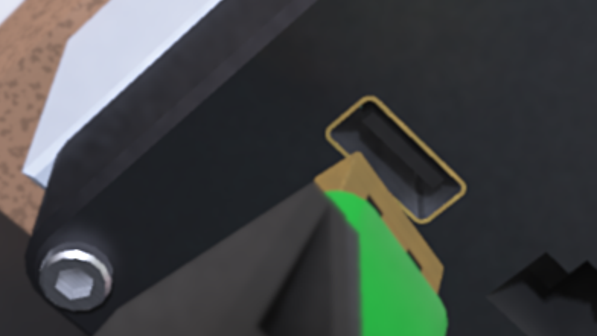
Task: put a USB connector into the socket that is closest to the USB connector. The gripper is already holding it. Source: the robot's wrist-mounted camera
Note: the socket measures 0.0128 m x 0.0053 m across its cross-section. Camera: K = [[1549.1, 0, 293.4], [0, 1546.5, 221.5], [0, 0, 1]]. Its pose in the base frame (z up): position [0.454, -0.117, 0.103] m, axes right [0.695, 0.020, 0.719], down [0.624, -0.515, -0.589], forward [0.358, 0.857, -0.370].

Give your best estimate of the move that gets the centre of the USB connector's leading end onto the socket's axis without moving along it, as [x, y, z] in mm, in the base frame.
[3.8, 0.0, -0.9]
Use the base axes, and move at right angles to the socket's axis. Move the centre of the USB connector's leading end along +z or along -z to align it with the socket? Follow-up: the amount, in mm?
-z, 1 mm
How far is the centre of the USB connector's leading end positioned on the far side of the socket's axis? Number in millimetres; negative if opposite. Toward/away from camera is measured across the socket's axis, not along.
-4
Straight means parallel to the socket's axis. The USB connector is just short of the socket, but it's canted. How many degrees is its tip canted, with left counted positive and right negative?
-8°
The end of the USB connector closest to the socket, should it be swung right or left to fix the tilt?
It should be swung left.
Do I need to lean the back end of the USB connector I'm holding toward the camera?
No.
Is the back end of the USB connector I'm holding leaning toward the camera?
Yes.
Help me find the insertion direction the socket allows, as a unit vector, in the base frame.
[0.00, 1.00, 0.00]
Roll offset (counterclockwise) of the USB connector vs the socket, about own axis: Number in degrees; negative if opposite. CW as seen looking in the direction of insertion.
-7
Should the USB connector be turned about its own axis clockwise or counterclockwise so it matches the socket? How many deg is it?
Counterclockwise, 7 degrees
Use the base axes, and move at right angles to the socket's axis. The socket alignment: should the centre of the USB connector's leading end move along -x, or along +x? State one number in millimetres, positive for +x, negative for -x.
+4
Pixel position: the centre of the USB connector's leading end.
(379, 223)
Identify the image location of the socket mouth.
(396, 161)
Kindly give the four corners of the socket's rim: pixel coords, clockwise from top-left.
(326, 133), (369, 96), (465, 188), (421, 222)
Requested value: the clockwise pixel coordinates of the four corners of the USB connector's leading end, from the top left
(313, 178), (359, 148), (445, 268), (399, 295)
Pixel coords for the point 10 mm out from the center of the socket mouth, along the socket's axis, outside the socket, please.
(400, 217)
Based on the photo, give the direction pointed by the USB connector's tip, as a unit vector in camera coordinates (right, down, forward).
[0.18, -0.35, 0.92]
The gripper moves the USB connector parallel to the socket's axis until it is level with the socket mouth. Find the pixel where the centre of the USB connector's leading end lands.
(374, 127)
